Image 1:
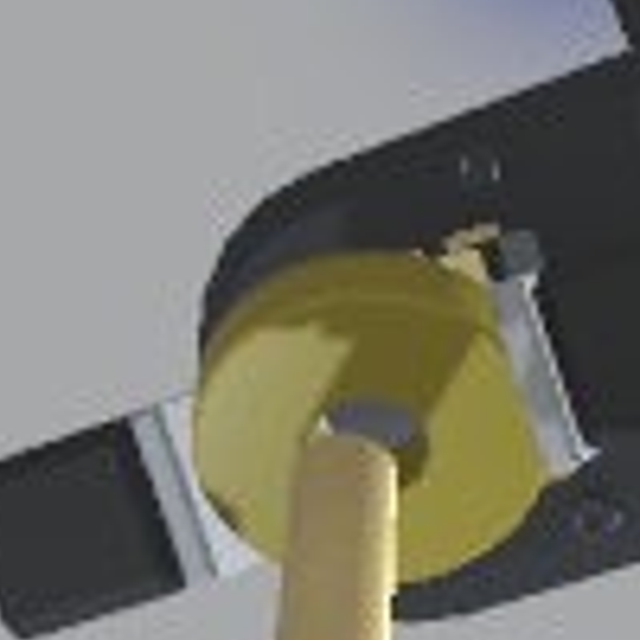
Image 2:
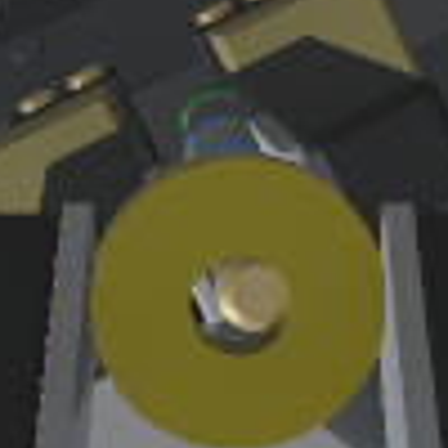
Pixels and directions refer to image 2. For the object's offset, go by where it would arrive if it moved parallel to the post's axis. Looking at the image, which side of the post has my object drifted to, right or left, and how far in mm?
Left, 1.8 mm

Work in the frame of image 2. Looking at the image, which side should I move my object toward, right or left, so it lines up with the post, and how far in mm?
Right, 1.8 mm

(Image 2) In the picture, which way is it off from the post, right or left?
left
